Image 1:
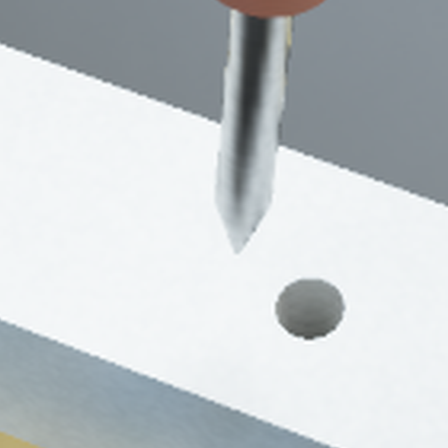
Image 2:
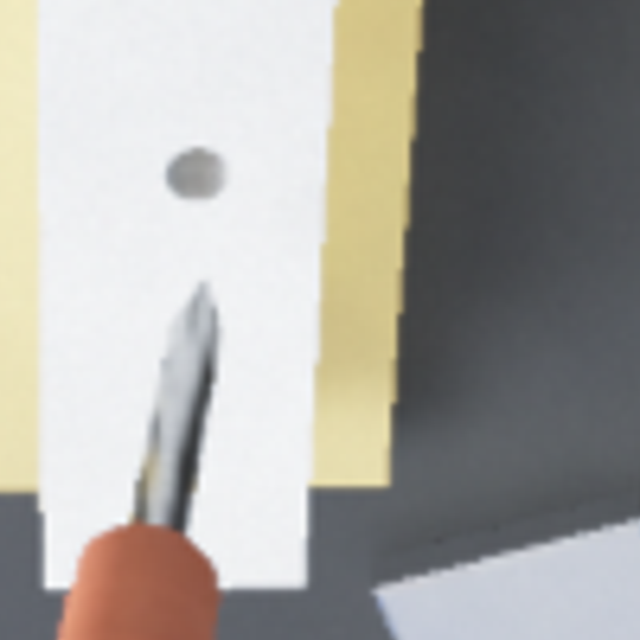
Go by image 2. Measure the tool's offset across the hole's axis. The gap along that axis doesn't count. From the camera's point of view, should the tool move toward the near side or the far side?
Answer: Toward the near side.
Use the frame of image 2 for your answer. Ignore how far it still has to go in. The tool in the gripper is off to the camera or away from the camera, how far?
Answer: Away from the camera, 4.7 mm.
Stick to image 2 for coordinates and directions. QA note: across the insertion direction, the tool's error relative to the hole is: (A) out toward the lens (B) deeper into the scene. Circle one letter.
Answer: B
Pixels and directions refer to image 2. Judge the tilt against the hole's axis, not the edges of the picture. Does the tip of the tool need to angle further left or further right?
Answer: Further left
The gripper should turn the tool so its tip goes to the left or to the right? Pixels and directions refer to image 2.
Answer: So the tip goes to the left.
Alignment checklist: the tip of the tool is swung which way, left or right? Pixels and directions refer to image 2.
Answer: right
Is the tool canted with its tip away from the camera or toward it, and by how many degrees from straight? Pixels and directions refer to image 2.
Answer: Tip away from the camera, 3°
